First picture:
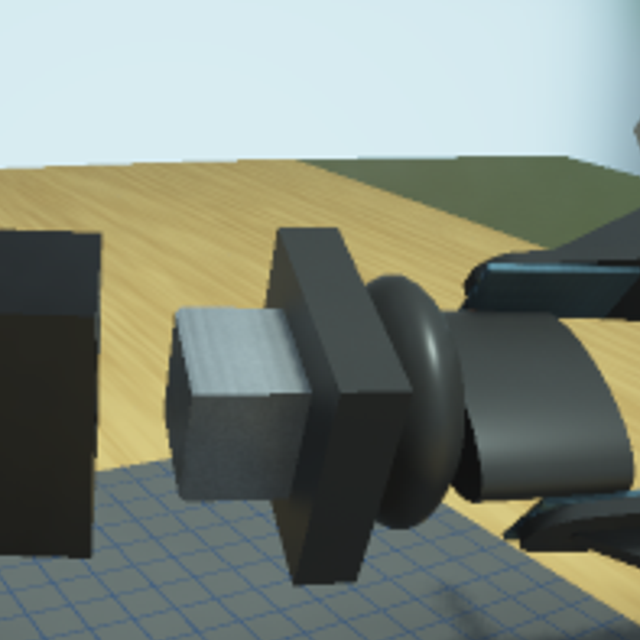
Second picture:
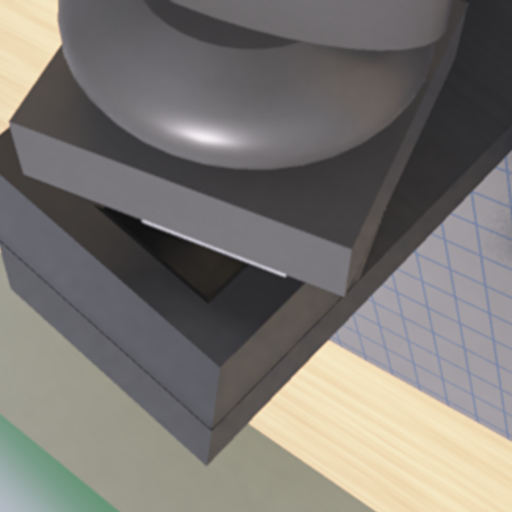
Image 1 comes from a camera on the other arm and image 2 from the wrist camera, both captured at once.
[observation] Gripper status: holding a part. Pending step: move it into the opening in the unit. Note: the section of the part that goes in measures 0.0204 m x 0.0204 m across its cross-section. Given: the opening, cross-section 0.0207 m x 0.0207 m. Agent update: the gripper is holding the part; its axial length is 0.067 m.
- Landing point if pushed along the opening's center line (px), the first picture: [95, 401]
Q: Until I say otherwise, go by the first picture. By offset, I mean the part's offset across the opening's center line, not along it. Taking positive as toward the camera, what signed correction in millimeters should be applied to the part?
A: -6.7 mm
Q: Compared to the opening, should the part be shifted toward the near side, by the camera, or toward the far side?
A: Toward the far side, 6.7 mm.
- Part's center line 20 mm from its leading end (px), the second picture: [245, 97]
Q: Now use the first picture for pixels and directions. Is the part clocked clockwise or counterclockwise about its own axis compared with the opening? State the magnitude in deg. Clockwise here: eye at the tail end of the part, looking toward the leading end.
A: Counterclockwise, 17.9°
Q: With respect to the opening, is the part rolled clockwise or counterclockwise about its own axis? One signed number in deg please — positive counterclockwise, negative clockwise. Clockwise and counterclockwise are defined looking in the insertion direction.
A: 17.9
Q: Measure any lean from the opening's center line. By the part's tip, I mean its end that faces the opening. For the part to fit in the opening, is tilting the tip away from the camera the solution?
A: Yes
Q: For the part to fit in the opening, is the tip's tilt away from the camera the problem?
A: No
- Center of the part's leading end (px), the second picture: [245, 193]
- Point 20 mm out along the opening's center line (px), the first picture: [226, 389]
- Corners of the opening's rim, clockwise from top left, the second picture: [102, 204], [200, 118], [304, 202], [207, 295]
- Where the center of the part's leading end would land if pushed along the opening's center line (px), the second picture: [239, 235]
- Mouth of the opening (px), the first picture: [96, 385]
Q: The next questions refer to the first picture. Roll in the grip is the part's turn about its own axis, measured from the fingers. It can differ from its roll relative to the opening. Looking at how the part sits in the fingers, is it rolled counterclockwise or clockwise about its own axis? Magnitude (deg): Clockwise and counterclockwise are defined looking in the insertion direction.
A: Clockwise, 24.1°
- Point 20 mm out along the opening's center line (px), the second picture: [210, 126]
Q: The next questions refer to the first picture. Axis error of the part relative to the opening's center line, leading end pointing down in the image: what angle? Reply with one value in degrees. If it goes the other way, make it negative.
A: 1.7
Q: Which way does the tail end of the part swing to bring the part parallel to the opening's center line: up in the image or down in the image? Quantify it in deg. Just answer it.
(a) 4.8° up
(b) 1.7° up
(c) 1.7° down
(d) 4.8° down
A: c
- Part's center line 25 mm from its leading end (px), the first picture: [339, 402]
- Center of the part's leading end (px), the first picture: [176, 403]
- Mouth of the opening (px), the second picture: [204, 203]
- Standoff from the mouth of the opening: 0.0119 m
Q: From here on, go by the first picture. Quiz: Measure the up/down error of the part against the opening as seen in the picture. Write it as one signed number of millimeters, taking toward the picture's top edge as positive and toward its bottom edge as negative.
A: -2.4 mm
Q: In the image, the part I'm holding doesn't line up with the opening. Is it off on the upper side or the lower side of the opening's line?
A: lower
